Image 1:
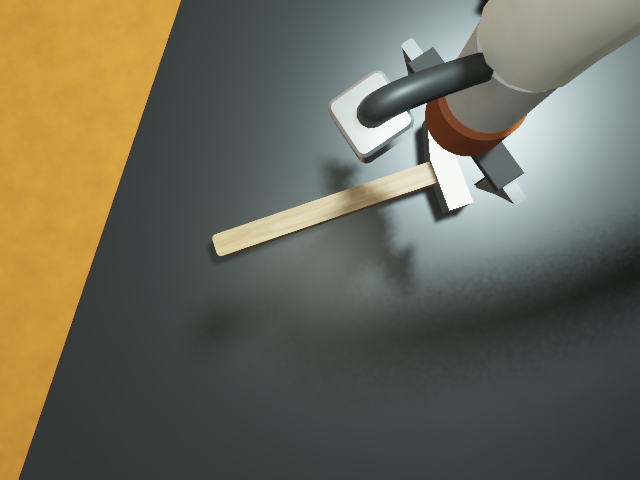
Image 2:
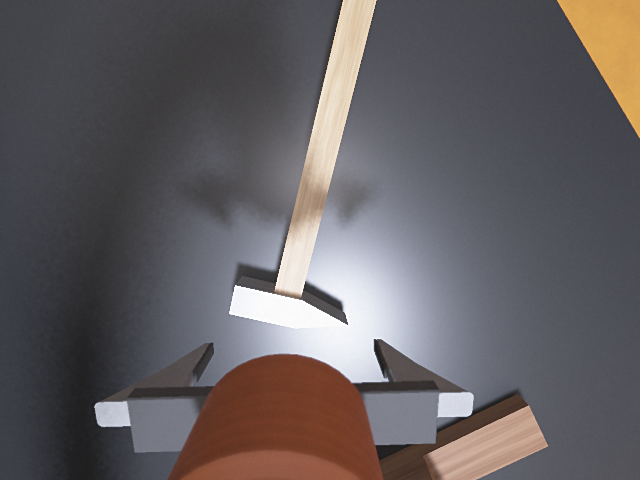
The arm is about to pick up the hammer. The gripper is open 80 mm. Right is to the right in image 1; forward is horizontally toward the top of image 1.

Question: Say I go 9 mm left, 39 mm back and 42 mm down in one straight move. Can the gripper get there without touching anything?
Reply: Yes
